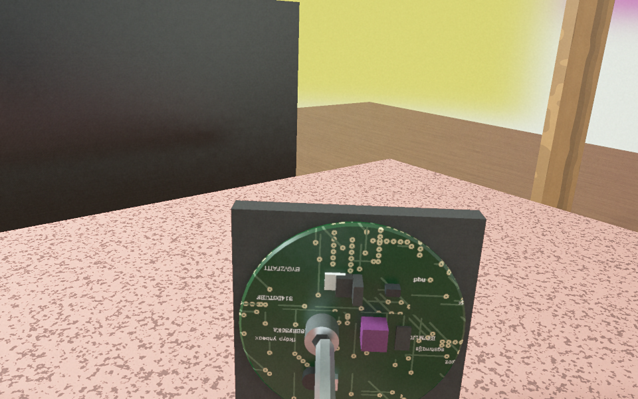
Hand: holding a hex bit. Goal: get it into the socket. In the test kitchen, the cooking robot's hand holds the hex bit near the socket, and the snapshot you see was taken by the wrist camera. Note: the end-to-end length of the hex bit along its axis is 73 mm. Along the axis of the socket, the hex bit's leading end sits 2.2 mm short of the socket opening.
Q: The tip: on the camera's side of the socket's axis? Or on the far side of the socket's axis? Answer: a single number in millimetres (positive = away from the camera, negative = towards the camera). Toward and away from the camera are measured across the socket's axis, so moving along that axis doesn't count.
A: -0.3

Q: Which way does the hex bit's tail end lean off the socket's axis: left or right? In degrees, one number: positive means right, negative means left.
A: +1

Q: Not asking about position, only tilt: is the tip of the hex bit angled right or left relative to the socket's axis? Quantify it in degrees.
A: Left, 1°

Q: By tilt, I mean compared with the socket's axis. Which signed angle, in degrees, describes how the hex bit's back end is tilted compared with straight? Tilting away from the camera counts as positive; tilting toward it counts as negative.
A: +2°

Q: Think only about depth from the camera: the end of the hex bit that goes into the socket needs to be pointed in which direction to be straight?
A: Away from the camera

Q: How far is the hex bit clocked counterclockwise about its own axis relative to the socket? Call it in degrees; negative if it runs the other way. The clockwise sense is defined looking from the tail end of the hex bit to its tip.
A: +2

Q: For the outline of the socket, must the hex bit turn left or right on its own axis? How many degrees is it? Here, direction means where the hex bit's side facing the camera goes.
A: Right, 2°

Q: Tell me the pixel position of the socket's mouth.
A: (321, 341)

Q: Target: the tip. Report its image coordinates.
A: (325, 345)

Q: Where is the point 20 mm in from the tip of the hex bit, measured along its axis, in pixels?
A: (325, 386)

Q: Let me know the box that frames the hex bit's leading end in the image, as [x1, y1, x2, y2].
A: [316, 338, 333, 351]

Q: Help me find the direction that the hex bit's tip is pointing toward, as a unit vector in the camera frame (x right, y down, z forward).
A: [0.00, -0.35, 0.94]

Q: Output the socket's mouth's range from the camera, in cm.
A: 17.8 cm

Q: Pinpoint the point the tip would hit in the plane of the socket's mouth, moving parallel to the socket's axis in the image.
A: (325, 341)
